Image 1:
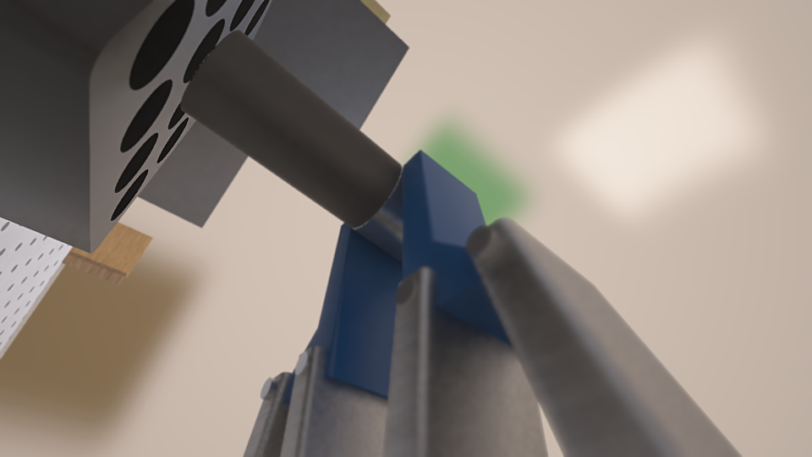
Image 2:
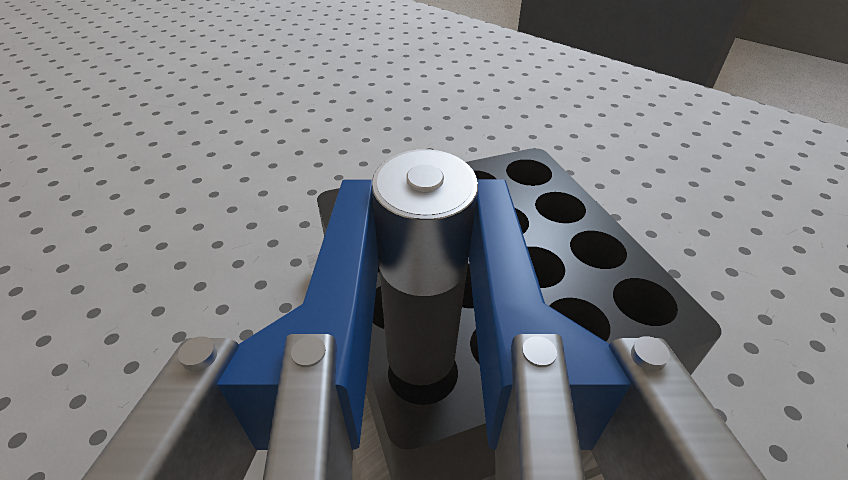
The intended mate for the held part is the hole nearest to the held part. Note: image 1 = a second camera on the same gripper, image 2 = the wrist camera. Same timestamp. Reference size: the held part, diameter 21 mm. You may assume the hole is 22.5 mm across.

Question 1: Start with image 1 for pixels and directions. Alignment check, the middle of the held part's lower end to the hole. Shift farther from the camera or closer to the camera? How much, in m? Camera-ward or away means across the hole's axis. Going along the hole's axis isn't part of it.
0.001 m closer
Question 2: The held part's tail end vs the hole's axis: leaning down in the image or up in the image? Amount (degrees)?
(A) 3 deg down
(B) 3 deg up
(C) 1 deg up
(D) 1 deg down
A
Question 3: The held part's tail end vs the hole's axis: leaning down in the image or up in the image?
down
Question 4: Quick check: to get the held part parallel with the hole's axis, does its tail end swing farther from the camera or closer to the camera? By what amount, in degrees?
3 deg farther
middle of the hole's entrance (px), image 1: (163, 43)
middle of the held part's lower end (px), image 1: (210, 70)
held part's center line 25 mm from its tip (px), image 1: (309, 145)
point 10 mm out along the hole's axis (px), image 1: (212, 76)
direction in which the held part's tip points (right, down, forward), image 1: [-0.74, -0.55, -0.40]
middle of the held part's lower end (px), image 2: (421, 353)
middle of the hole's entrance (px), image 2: (422, 371)
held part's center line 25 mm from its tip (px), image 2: (422, 308)
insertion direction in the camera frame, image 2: [0.00, 0.73, 0.69]
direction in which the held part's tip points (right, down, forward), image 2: [-0.02, 0.67, 0.74]
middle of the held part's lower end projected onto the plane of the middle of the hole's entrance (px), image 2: (421, 369)
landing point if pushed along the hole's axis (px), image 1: (166, 39)
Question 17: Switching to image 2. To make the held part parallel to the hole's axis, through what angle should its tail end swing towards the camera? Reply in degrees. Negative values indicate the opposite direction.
-5
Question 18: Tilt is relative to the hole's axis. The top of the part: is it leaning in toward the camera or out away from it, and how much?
In toward the camera, 5 degrees
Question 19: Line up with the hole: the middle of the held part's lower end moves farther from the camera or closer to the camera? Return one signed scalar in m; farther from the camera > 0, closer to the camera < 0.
-0.001
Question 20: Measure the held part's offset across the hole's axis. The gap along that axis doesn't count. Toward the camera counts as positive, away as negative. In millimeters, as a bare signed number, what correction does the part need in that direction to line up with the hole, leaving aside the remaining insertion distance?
1
